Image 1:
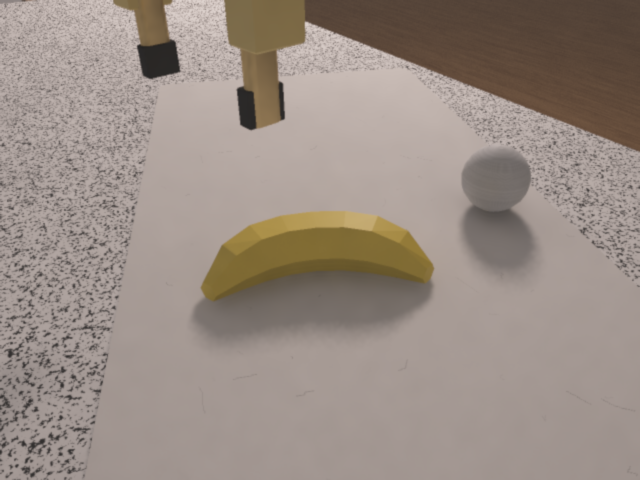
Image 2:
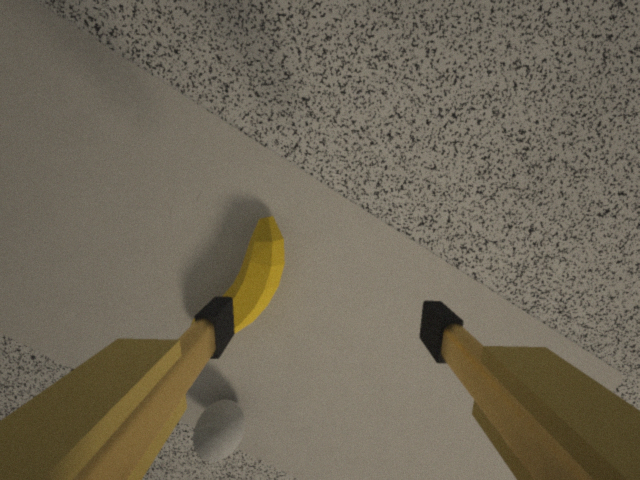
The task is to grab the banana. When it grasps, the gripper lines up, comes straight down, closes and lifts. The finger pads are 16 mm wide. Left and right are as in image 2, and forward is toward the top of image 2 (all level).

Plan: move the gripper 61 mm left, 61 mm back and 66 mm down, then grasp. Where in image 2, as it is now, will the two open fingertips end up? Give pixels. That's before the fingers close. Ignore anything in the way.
(193, 344) and (300, 346)

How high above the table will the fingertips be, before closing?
13 mm

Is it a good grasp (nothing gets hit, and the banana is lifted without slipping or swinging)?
No.

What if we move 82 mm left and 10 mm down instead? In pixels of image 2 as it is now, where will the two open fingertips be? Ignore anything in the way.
(74, 305) and (243, 308)

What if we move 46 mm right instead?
(337, 316) and (525, 320)

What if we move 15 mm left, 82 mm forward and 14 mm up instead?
(152, 101) and (413, 105)

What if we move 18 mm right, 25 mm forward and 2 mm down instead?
(273, 260) and (466, 264)

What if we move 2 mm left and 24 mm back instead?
(234, 363) and (412, 367)

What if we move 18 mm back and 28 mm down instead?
(254, 319) and (397, 322)

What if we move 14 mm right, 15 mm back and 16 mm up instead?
(256, 372) and (469, 376)

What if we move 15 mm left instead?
(199, 315) and (385, 319)
